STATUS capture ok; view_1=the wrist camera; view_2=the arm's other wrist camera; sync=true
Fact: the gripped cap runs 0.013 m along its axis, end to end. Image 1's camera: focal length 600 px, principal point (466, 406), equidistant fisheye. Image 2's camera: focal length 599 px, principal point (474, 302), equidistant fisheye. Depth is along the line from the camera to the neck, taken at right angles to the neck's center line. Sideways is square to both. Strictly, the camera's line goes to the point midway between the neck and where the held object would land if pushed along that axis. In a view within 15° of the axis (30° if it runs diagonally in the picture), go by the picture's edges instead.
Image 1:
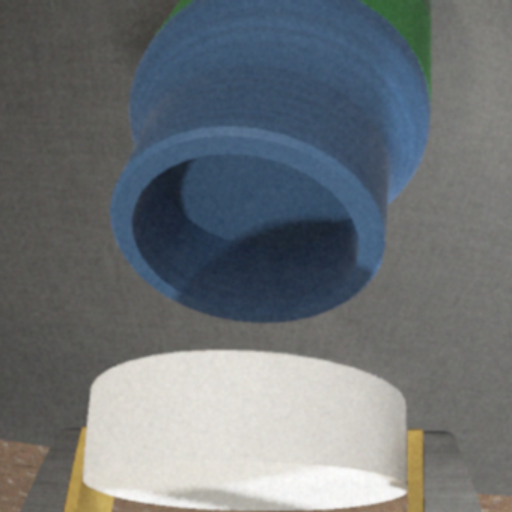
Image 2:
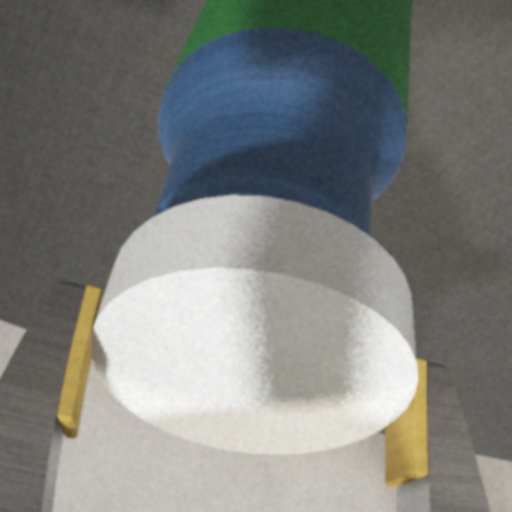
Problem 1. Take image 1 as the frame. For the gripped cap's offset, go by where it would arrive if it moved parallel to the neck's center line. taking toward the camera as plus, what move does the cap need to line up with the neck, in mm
+12.7 mm
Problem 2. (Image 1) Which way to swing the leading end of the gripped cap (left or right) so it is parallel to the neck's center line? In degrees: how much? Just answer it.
right, 6°
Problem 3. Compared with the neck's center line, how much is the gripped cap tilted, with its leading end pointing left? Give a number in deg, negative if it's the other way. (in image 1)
+6
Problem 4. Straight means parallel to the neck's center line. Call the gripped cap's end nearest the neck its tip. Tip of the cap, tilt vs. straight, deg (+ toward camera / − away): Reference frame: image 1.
10°
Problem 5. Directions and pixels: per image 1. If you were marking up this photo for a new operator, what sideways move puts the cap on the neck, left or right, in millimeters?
Left, 5.2 mm
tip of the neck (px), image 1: (243, 244)
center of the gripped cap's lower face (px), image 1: (247, 407)
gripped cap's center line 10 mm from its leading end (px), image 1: (246, 474)
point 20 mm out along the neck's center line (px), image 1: (217, 362)
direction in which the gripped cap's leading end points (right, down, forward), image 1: [-0.06, -0.96, 0.27]
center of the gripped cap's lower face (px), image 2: (259, 312)
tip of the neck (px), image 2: (258, 251)
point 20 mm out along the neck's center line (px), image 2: (244, 349)
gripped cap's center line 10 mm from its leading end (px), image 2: (253, 367)
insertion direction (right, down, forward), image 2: [-0.05, -0.88, 0.48]
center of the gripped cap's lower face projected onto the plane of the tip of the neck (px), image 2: (275, 210)
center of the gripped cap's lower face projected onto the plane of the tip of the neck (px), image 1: (264, 300)
